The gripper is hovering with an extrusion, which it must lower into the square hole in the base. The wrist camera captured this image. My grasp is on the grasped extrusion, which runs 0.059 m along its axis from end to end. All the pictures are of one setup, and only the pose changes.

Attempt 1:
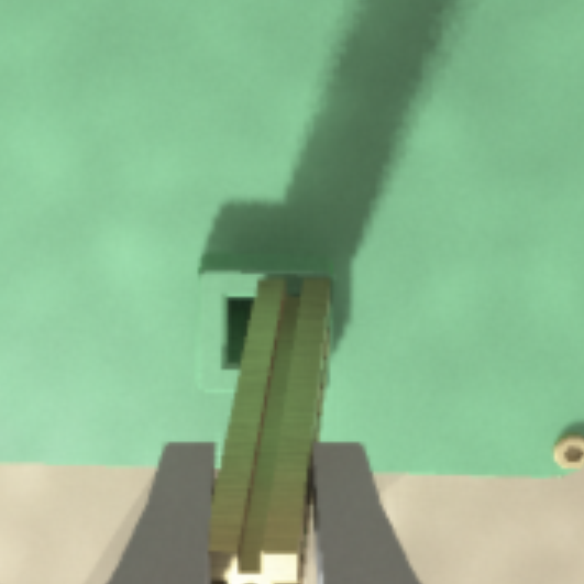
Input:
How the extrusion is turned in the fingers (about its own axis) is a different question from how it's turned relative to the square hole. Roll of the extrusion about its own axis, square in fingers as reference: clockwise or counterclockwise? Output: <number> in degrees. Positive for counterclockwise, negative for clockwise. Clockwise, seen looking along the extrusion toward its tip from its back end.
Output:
2

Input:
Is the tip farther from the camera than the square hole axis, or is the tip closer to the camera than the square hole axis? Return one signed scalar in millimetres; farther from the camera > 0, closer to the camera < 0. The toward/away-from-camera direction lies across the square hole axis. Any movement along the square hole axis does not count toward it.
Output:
-4.2

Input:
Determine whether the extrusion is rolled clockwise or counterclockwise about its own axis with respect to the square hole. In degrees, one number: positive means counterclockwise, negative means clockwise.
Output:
3

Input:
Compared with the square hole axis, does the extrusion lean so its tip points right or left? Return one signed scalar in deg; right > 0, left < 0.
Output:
6

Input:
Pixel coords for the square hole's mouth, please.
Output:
(264, 333)

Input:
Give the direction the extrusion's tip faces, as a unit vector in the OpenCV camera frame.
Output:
[0.10, -0.45, 0.89]

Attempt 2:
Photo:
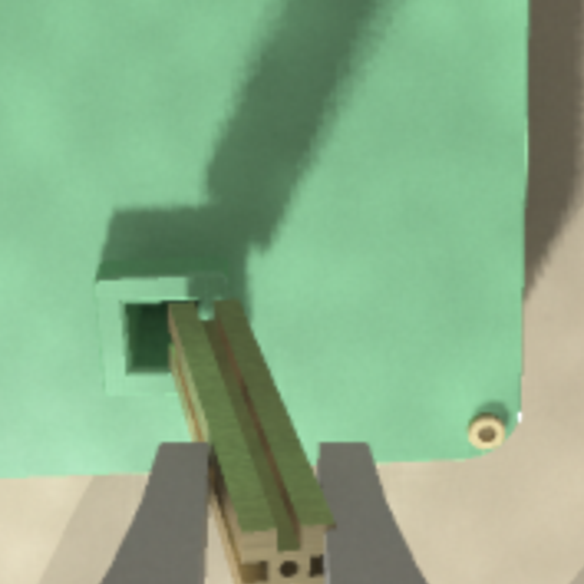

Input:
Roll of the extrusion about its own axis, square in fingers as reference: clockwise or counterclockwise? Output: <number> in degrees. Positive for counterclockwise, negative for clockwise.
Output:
0

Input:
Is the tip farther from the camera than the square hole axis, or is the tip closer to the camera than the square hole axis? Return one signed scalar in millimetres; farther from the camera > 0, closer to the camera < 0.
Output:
-3.1

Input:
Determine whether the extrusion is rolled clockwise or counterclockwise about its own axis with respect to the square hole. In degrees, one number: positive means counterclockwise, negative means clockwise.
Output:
-3

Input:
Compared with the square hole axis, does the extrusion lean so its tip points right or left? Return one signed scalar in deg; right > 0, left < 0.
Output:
-11

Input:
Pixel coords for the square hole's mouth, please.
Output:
(164, 336)

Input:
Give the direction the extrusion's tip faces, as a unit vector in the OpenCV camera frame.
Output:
[-0.19, -0.35, 0.92]

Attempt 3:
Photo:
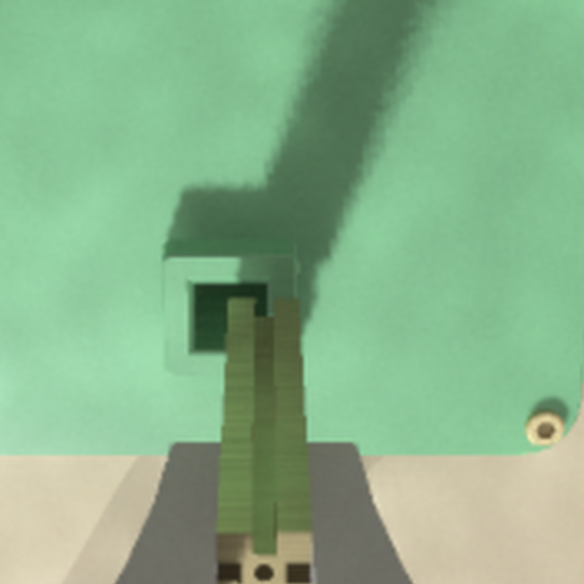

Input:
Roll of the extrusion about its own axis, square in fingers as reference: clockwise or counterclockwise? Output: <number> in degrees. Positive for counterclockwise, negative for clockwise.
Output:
0

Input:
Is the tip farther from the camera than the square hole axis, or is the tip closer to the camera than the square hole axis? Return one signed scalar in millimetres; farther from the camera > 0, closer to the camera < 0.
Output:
0.8

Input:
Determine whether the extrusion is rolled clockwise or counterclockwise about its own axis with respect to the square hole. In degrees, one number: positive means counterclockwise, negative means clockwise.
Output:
0

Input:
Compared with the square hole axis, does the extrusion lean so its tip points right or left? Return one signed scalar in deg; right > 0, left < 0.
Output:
0

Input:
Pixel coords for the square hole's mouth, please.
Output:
(229, 317)

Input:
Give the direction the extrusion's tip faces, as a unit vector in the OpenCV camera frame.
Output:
[0.00, -0.37, 0.93]

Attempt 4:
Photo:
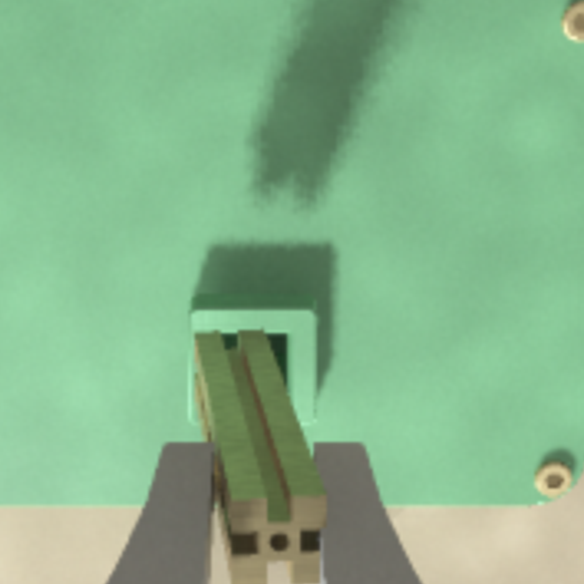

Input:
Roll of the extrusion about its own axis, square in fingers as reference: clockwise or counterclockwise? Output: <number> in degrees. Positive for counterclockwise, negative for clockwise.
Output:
0

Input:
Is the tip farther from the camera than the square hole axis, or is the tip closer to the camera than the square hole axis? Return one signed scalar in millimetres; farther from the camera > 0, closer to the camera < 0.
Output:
-4.9

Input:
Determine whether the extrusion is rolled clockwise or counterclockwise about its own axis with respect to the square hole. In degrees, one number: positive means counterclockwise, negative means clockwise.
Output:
0

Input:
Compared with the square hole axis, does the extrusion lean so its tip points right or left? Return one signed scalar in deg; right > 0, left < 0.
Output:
-6

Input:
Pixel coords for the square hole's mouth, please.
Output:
(253, 368)

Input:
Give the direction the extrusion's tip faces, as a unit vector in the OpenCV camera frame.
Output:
[-0.11, -0.23, 0.97]

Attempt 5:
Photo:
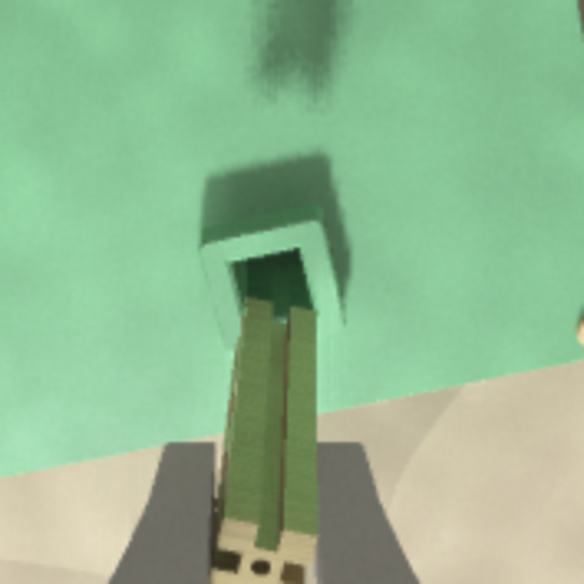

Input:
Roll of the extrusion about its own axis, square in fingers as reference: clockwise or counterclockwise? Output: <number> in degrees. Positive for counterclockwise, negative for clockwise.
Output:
-12

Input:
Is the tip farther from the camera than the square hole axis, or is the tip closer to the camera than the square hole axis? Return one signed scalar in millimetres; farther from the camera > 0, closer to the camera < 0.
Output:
0.3

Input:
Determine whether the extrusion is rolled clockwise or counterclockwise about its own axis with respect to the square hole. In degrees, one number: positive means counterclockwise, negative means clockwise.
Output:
-25

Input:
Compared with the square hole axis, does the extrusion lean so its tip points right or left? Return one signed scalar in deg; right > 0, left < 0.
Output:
2

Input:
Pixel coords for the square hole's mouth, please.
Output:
(272, 287)

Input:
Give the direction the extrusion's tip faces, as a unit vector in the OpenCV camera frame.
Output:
[0.03, -0.34, 0.94]

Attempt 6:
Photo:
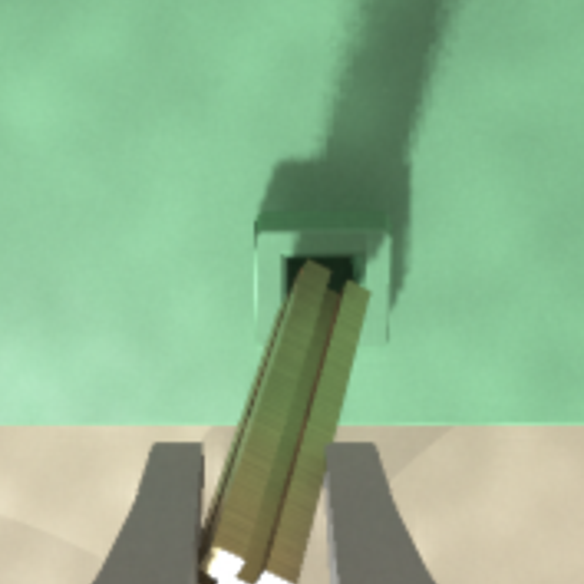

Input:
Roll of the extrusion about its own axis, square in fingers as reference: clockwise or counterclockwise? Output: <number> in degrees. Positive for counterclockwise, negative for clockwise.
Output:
-25

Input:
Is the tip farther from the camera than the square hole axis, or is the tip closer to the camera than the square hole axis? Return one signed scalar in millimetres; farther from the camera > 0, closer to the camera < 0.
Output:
-0.1

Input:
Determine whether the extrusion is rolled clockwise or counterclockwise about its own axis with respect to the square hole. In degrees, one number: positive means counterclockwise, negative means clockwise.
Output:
-25

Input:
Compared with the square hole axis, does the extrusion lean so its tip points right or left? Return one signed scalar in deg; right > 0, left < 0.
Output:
12

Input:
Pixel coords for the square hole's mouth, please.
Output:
(323, 291)

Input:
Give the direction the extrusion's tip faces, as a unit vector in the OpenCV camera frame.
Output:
[0.19, -0.49, 0.85]

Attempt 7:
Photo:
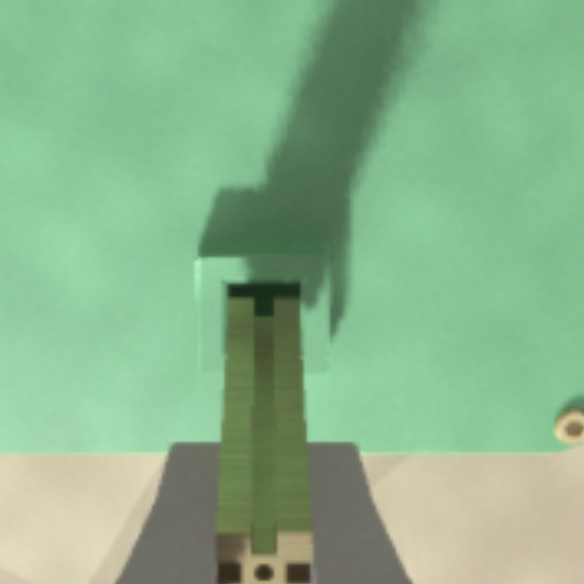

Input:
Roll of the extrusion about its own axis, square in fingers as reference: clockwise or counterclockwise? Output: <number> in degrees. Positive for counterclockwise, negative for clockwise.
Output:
0

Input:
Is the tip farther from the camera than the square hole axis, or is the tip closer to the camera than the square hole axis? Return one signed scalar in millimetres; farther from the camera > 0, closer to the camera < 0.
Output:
0.0

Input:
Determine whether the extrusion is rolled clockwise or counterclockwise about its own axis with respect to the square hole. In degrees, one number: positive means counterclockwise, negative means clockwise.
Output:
0

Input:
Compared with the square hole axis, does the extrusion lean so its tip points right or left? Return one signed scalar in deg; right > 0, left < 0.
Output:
0

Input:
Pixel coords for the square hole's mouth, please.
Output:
(263, 317)

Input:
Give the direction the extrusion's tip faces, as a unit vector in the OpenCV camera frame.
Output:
[0.00, -0.37, 0.93]

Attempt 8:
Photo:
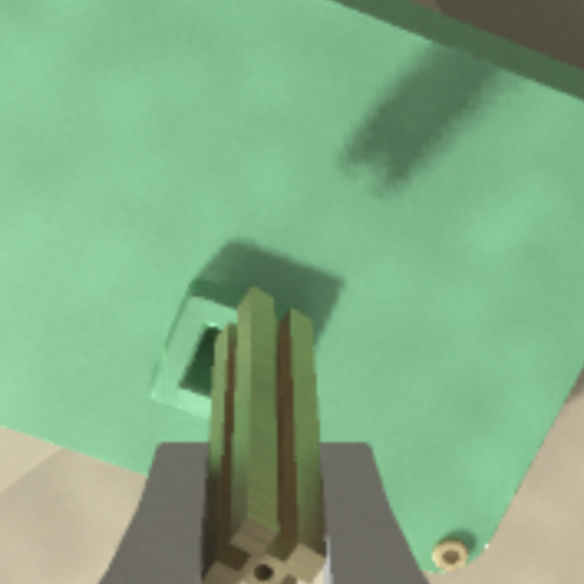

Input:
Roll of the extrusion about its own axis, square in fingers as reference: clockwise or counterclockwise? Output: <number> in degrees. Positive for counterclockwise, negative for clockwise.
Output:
-32

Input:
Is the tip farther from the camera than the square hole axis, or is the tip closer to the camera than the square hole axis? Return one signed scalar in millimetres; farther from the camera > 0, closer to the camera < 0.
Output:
-12.0

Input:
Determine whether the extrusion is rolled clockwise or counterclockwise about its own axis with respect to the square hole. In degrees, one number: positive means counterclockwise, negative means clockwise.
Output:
-10

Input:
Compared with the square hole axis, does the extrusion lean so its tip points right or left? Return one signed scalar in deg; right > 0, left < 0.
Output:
0

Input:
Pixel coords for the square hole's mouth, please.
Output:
(227, 367)

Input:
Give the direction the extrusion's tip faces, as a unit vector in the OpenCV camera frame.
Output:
[0.00, -0.37, 0.93]
